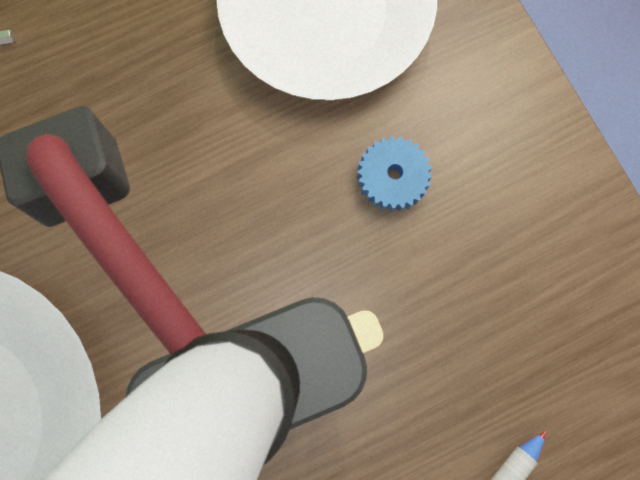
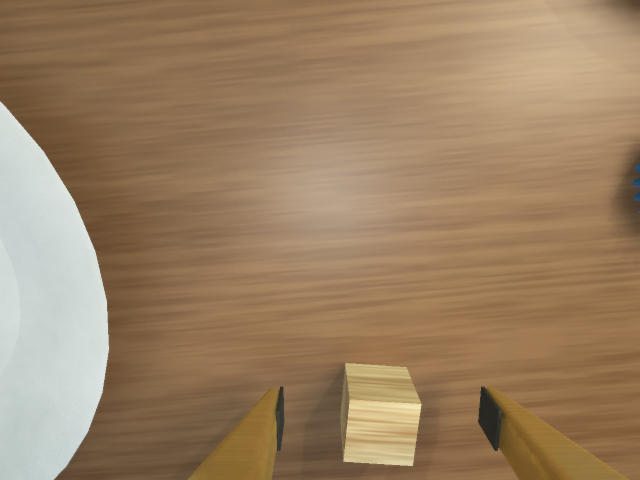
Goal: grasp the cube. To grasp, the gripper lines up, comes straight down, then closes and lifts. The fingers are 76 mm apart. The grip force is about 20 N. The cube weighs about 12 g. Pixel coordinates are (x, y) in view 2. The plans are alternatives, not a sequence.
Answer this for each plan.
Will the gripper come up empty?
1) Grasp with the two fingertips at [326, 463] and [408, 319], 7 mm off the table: No.
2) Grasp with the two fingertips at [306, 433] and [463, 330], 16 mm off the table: Yes.
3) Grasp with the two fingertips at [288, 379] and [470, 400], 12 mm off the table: No.
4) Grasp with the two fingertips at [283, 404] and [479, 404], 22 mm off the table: No.
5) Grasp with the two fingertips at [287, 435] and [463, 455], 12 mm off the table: No.
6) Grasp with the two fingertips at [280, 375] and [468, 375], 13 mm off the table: No.
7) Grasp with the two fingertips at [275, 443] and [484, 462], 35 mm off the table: Yes.
